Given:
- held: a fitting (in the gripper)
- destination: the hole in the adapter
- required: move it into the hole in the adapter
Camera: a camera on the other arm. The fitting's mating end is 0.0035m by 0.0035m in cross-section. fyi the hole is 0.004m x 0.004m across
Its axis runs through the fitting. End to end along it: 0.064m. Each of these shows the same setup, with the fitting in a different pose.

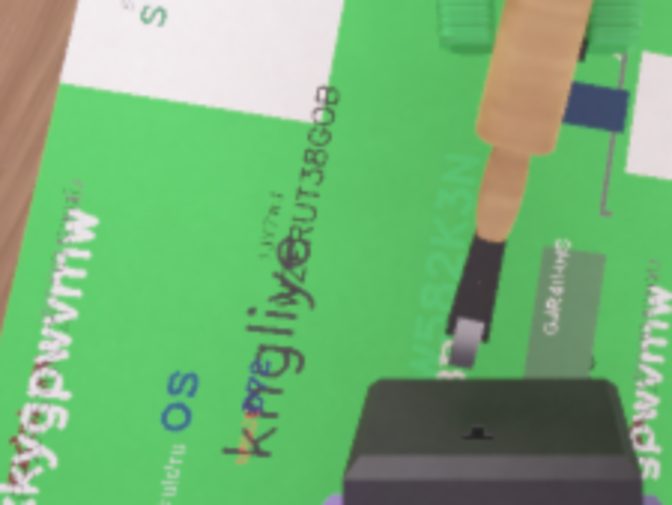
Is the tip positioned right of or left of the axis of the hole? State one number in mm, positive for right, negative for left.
-2.4

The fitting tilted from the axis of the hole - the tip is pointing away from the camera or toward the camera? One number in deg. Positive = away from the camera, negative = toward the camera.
16
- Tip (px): [460, 359]

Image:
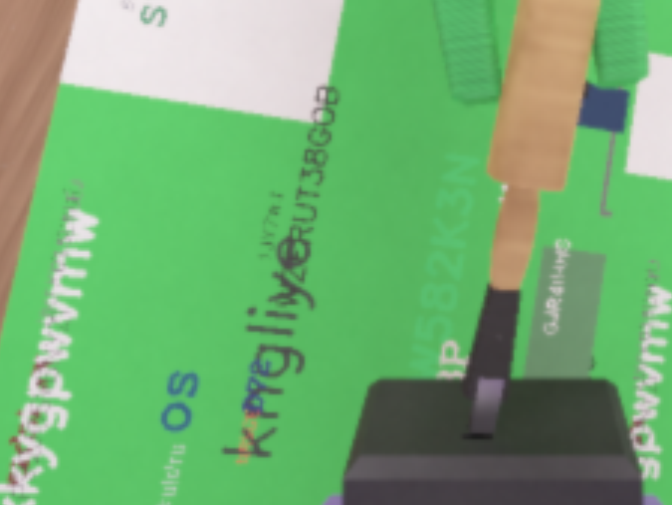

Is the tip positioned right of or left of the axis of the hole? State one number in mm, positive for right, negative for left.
0.1

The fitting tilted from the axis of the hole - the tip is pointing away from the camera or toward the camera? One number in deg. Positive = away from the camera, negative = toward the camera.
2
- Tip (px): [478, 426]

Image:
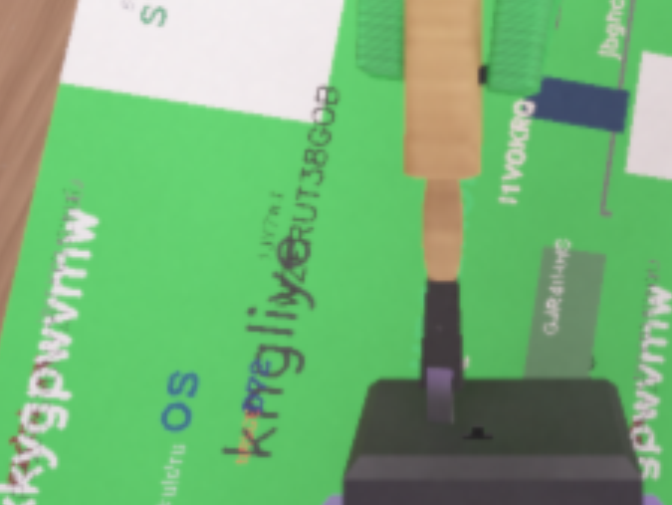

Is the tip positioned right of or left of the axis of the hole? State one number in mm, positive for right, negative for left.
-5.0

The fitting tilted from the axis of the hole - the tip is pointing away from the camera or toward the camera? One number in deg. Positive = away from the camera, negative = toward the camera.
2
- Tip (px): [441, 416]

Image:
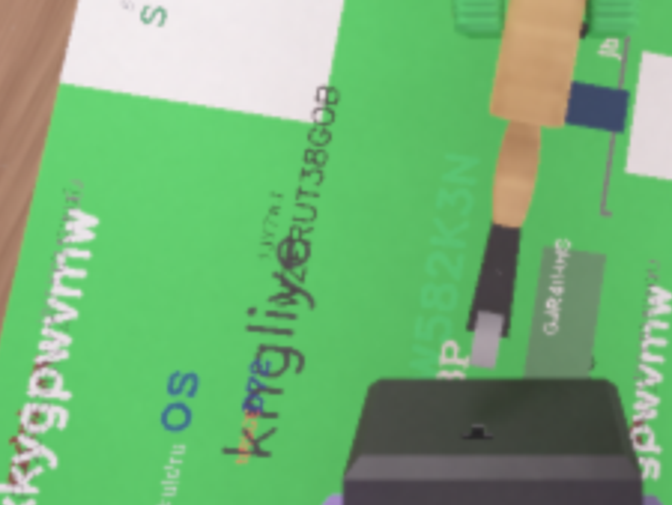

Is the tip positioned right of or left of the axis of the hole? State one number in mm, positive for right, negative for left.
0.6

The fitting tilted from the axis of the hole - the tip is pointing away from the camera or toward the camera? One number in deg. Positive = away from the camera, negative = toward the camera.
0
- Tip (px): [481, 362]

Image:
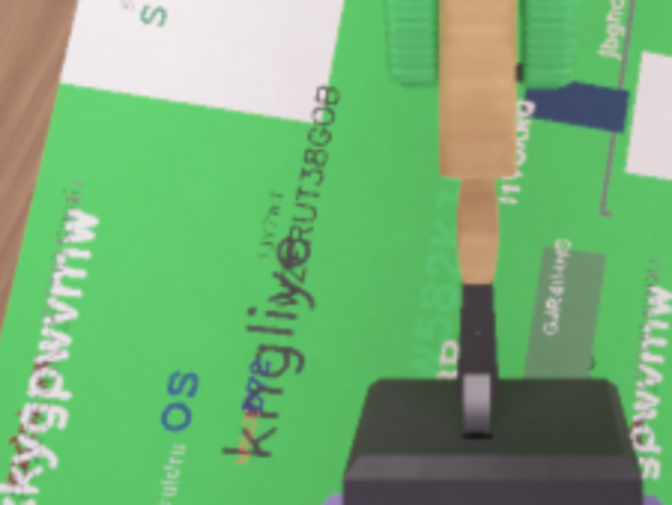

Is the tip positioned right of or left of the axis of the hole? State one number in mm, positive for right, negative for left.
0.0

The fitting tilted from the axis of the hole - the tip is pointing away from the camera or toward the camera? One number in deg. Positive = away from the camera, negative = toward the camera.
0
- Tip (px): [477, 425]

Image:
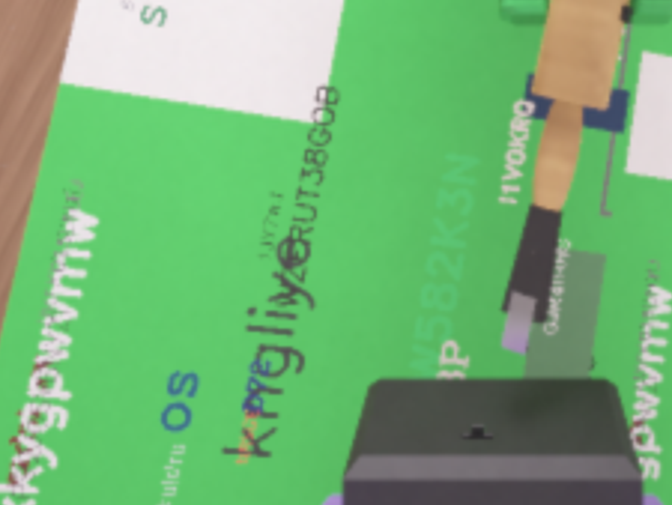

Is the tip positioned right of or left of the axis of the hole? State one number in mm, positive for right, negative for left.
5.4

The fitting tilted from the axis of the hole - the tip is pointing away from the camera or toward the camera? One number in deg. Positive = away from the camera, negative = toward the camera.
-5
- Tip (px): [516, 348]
